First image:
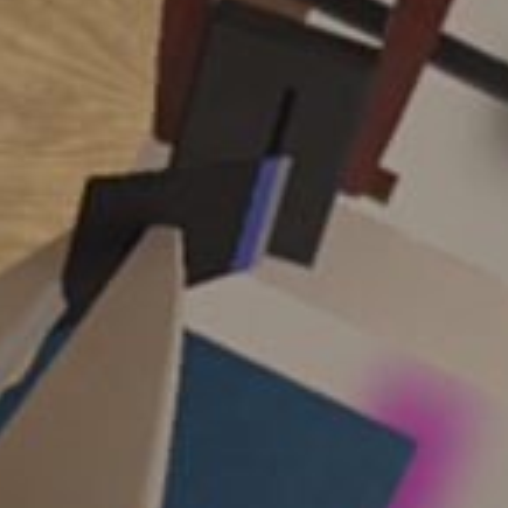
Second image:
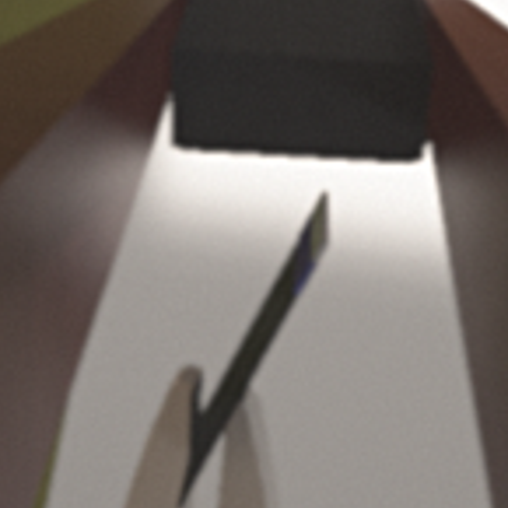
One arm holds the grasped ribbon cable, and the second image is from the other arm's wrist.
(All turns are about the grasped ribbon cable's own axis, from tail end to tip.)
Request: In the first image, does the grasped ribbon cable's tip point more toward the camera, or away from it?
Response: away
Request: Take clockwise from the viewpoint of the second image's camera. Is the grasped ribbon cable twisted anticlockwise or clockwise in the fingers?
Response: anticlockwise
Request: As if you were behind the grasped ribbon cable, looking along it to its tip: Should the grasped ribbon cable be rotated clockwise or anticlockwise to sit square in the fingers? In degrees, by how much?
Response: anticlockwise, 18 degrees
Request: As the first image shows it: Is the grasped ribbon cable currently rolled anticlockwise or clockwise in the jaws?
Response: clockwise
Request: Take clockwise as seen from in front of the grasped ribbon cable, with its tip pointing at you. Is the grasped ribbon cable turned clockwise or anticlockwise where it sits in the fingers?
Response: anticlockwise
